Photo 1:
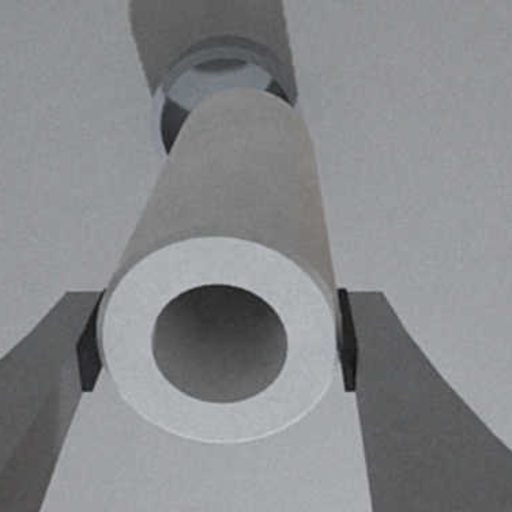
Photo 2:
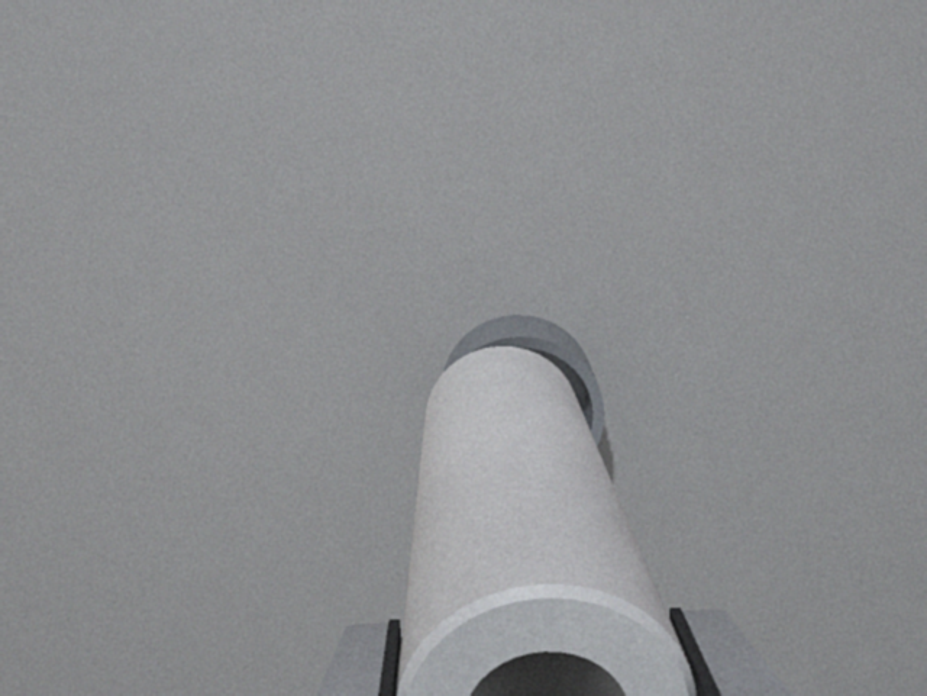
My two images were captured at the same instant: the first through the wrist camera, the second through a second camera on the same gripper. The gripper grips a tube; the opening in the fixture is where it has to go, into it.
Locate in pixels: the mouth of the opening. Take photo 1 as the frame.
(227, 128)
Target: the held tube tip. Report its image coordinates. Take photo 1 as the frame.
(245, 159)
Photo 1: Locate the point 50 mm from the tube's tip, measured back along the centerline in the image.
(235, 230)
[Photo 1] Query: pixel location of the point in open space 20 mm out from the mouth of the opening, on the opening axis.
(225, 148)
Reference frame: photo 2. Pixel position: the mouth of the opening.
(520, 417)
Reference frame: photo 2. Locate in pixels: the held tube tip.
(502, 420)
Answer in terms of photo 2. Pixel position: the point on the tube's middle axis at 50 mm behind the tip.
(517, 527)
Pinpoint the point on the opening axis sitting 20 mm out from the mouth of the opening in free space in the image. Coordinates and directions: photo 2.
(524, 449)
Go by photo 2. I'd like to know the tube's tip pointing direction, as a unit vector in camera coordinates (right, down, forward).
[-0.01, -0.28, 0.96]
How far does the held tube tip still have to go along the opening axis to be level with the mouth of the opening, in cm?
1.36 cm
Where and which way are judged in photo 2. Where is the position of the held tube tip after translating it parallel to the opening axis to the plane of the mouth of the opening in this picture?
(500, 399)
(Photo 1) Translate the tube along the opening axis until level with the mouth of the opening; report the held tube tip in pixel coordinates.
(245, 145)
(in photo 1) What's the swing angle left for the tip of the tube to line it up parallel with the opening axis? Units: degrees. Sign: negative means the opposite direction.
+1.9
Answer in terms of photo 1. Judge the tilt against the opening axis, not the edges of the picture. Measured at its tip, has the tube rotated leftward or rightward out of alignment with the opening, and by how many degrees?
Rightward, 1.9°
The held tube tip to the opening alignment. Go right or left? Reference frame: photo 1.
Left
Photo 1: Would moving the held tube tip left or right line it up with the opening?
Left
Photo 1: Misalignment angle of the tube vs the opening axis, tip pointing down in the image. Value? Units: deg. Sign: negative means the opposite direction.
0.0
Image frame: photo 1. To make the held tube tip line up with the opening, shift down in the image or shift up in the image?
Up
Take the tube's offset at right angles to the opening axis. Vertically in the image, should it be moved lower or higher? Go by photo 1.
Higher
